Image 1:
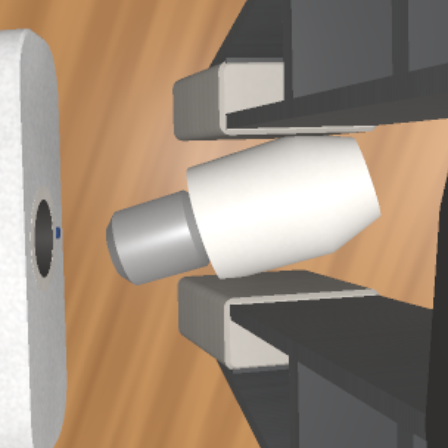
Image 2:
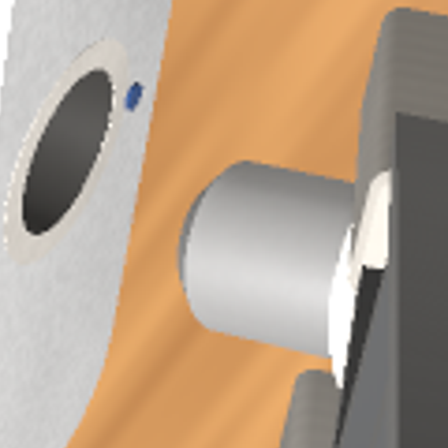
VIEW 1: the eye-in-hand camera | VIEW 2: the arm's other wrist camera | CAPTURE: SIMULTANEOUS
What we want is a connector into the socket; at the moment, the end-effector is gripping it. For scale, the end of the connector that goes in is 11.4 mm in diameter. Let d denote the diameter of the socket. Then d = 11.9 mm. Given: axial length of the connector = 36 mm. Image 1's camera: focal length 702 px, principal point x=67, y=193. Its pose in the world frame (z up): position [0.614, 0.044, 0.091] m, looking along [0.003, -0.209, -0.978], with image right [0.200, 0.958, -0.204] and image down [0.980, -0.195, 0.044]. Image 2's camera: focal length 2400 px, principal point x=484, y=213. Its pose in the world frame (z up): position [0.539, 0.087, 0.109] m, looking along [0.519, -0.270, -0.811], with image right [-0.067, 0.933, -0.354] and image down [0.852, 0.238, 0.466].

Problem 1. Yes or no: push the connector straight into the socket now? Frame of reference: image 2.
No. Swing the connector's back end 9° toward the bottom of the picture and 15° away from the viewer, pivoting on its tip. Move the connector 1.7 mm toward the top of the picture and 1.2 mm toward the viewer. Then slide it straight in.
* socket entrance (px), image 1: x=44, y=238
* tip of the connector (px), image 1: x=116, y=251
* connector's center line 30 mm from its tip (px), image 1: x=319, y=190
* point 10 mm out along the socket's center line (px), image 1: x=109, y=237
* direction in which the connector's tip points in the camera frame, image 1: [-0.90, 0.30, 0.31]
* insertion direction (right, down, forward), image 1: [-0.98, 0.02, 0.21]
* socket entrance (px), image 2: x=68, y=151
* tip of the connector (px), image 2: x=211, y=241
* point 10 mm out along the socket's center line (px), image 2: x=202, y=209
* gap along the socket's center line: 11.1 mm
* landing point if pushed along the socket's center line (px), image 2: x=63, y=177
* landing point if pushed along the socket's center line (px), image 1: x=44, y=251
